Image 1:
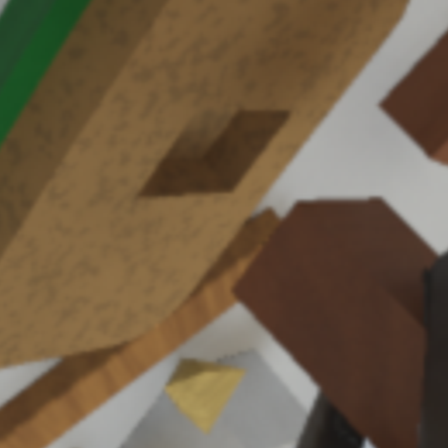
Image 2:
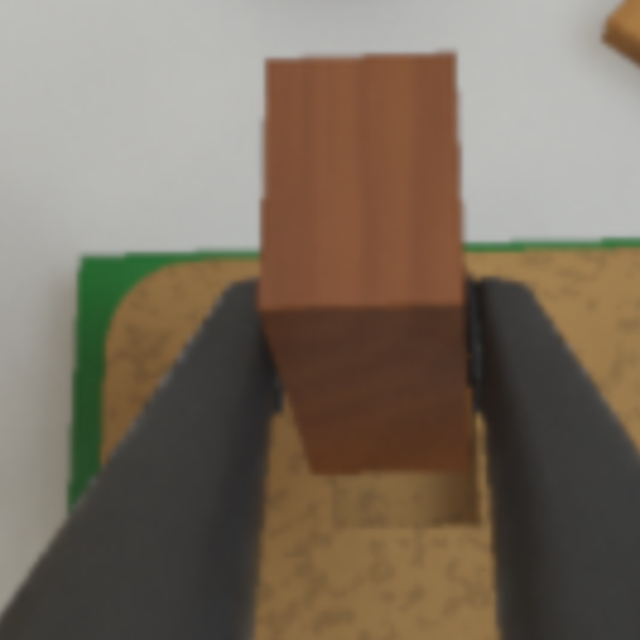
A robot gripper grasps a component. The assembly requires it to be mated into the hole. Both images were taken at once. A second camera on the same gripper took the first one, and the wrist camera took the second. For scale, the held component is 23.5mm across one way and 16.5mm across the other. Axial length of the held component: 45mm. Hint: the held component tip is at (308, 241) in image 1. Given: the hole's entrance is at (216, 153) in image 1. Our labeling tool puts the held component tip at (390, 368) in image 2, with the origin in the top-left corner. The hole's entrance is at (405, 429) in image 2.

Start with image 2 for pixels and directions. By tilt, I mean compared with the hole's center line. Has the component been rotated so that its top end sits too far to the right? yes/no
no

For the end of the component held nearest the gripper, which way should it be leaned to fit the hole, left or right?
right
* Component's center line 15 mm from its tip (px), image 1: (379, 315)
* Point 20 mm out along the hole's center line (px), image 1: (301, 249)
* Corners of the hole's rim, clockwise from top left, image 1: (198, 107), (293, 111), (232, 192), (134, 199)
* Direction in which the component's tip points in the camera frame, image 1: [-0.65, -0.70, 0.30]
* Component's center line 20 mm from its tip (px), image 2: (379, 294)
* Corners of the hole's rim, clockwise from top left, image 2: (331, 336), (473, 332), (481, 526), (333, 529)
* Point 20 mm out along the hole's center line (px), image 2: (405, 368)
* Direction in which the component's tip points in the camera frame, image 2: [0.14, 0.37, 0.92]
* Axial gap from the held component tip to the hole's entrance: 20.0 mm
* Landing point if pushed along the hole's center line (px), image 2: (392, 429)
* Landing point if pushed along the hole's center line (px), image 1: (222, 145)

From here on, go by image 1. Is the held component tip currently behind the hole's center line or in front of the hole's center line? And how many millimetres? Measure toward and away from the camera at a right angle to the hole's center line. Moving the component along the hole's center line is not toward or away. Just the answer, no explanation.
0.7 mm in front
